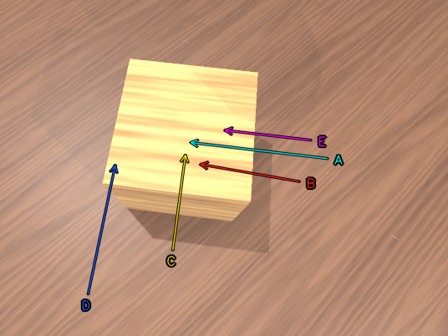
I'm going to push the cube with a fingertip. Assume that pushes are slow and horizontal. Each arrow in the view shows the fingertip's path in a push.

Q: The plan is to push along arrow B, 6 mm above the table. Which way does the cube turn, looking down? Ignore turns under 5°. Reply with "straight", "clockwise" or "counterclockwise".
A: straight
